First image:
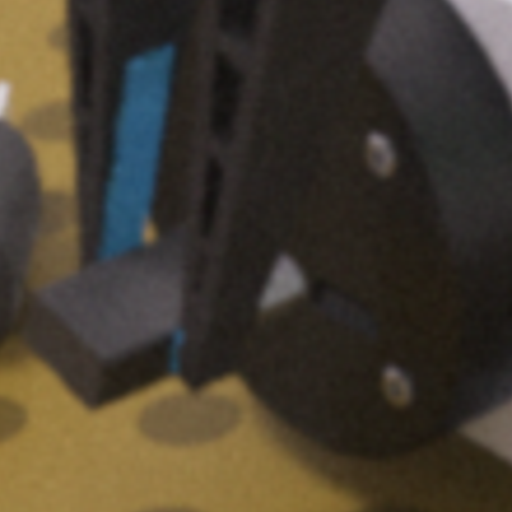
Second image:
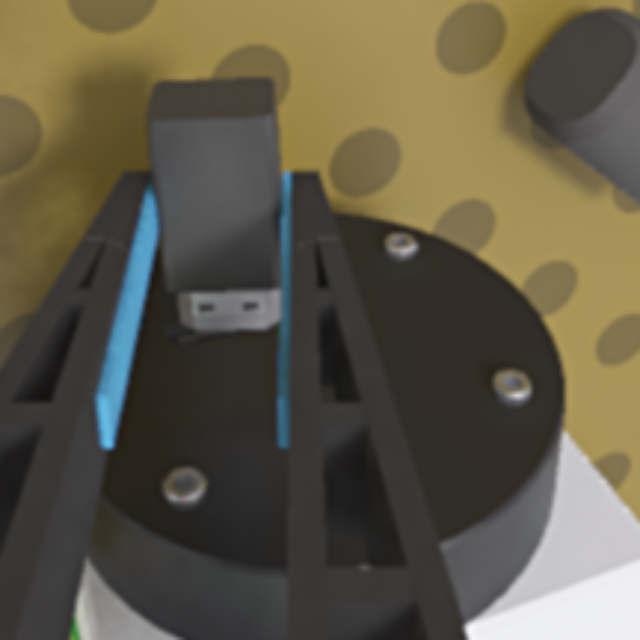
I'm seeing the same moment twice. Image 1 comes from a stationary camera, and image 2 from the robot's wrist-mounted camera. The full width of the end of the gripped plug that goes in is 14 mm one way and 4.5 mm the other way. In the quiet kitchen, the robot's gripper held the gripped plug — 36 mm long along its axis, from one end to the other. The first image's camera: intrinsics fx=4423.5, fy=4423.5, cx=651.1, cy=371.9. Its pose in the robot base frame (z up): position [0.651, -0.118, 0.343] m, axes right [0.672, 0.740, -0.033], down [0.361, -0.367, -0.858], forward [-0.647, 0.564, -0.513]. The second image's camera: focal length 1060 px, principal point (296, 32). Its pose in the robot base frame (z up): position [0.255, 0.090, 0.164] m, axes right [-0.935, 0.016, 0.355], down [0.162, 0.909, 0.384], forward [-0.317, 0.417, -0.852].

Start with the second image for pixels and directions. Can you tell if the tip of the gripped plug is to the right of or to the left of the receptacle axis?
Right

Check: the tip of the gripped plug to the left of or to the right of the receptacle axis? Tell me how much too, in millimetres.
Right, 2.7 mm

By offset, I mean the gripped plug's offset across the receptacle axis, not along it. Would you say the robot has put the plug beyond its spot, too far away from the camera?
No

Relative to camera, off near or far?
Near

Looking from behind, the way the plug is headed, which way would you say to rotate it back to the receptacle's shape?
Counterclockwise.

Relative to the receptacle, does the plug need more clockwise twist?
No.

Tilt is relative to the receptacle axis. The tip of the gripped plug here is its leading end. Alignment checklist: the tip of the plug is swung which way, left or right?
right

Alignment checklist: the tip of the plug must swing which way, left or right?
left

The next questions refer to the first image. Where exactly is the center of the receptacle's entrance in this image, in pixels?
(343, 307)

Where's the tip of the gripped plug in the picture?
(273, 258)

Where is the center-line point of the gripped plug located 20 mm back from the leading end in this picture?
(158, 309)

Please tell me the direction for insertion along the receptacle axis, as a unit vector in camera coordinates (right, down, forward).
[0.74, -0.37, 0.56]

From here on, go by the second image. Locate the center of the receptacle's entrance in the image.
(213, 327)

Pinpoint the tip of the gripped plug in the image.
(231, 319)

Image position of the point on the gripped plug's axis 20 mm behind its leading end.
(221, 203)

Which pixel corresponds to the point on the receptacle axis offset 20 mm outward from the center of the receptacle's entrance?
(206, 219)

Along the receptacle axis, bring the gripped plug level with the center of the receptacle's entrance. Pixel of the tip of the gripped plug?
(234, 382)

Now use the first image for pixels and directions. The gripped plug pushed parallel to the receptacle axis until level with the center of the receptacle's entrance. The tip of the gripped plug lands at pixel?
(339, 229)
